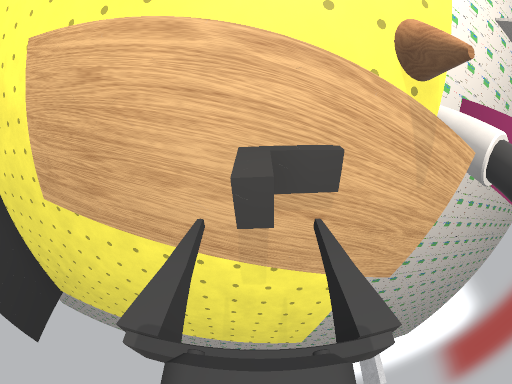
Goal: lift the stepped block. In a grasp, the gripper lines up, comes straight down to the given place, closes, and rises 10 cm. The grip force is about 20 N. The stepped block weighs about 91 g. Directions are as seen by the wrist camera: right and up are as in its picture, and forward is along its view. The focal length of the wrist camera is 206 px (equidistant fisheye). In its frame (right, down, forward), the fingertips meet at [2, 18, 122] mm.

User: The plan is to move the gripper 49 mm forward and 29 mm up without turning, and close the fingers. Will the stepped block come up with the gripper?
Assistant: Yes

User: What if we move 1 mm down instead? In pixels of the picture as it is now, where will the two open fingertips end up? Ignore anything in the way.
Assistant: [204, 224] and [314, 224]

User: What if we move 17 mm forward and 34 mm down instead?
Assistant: [211, 265] and [305, 265]

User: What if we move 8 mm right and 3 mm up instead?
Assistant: [216, 217] and [325, 216]

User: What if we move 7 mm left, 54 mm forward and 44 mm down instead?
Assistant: [213, 261] and [287, 261]

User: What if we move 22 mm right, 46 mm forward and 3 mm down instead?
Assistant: [244, 217] and [323, 217]

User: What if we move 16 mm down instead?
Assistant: [205, 247] and [313, 247]
